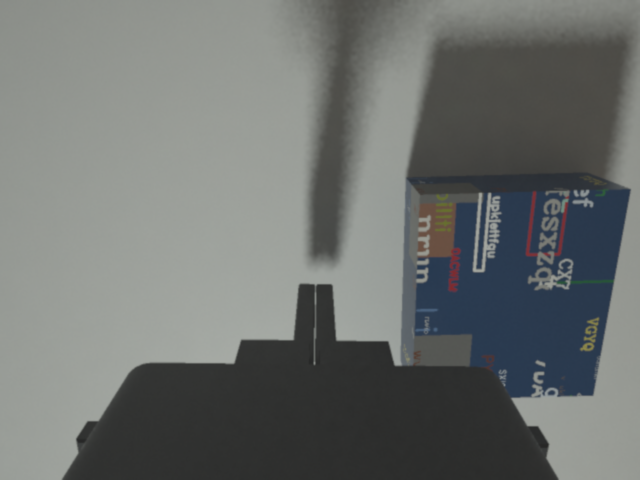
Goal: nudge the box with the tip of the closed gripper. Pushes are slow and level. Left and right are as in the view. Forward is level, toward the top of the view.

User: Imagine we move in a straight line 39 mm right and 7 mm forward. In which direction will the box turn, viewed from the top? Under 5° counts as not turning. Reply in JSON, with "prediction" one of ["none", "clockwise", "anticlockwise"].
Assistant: {"prediction": "none"}

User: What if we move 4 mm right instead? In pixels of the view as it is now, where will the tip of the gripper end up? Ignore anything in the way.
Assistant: [328, 316]
